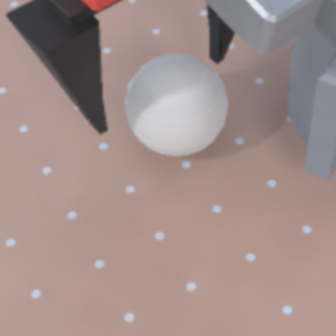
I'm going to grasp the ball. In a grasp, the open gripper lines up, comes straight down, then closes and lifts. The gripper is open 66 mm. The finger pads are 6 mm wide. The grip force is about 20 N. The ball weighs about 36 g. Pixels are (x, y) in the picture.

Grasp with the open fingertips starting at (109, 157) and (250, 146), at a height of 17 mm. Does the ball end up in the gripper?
No
